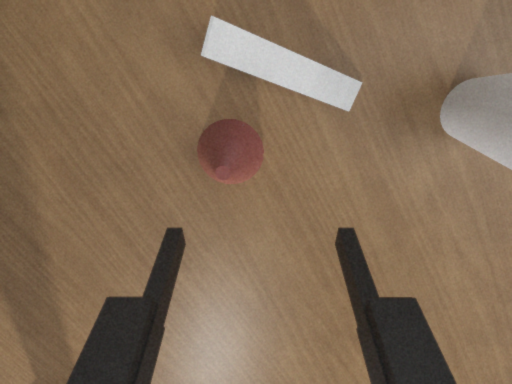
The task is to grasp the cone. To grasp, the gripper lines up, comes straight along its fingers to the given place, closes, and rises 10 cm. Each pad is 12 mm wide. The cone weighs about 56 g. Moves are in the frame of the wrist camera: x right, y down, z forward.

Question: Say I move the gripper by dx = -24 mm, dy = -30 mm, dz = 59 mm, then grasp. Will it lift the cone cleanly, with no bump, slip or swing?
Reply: No

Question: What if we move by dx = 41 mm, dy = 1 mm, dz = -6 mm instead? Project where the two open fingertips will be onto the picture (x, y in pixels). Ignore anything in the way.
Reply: (263, 239) and (422, 239)

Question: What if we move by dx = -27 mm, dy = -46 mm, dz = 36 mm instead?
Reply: (156, 156) and (279, 155)

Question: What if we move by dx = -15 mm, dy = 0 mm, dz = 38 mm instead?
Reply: (175, 227) and (297, 227)

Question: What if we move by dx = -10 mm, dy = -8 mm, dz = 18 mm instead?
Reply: (174, 217) and (310, 217)

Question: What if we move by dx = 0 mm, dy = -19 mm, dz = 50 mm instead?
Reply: (202, 197) and (316, 196)

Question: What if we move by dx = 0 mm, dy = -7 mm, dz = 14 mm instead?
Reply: (190, 220) and (329, 220)

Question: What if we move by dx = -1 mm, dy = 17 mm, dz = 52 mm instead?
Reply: (200, 248) and (314, 248)

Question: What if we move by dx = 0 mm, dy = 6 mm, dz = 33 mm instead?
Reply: (196, 237) and (322, 237)
